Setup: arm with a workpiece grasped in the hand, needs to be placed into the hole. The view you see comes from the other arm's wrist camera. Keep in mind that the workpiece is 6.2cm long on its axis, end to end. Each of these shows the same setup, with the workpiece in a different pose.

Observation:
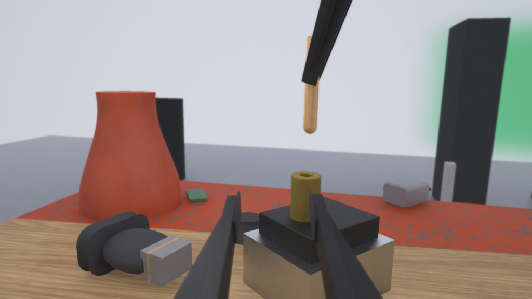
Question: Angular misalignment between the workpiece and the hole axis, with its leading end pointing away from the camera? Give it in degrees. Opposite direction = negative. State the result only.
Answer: -7.2
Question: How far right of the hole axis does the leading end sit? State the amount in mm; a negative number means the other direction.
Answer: 1.3
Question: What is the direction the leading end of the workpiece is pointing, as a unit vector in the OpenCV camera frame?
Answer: [-0.04, 1.00, 0.07]

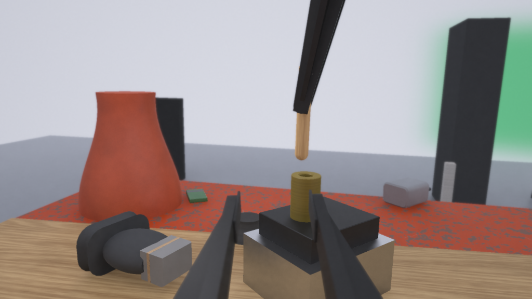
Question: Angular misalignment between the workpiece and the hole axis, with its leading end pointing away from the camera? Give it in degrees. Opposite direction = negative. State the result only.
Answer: 0.3
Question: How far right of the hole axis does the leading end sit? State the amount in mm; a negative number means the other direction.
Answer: -3.7
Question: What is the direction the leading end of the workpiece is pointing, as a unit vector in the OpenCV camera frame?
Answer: [-0.03, 0.98, 0.20]

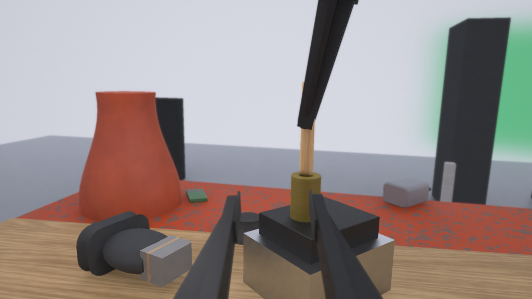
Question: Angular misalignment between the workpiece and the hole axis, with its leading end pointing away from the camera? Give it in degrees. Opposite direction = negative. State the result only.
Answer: 0.0
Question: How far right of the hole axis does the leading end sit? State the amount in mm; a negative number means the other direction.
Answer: -0.1
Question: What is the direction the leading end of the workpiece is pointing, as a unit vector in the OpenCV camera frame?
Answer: [-0.01, 0.98, 0.19]

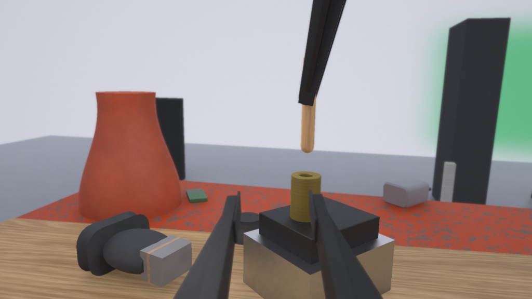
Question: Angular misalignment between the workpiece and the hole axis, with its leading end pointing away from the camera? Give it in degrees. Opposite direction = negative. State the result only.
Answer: 0.0
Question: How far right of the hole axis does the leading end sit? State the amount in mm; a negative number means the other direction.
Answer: 0.0
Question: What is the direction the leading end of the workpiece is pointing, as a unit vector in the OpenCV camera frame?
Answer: [-0.01, 0.98, 0.19]

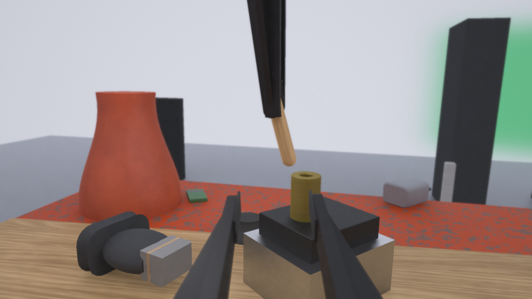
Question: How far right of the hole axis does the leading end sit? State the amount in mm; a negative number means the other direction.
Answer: -10.2
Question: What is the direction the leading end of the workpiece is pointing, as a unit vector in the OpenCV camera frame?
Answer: [0.26, 0.95, 0.17]

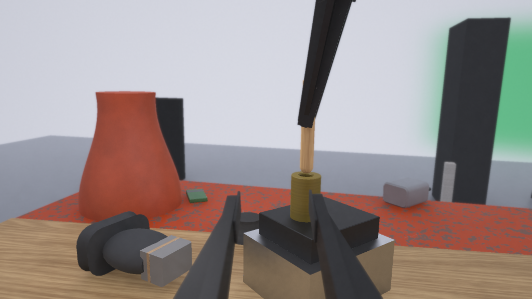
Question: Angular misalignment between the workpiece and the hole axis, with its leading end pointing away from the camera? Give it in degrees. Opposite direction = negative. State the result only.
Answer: 0.0
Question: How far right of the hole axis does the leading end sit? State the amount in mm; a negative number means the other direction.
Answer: 0.0
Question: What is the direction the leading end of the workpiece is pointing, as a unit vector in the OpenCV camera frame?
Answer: [-0.01, 0.98, 0.19]
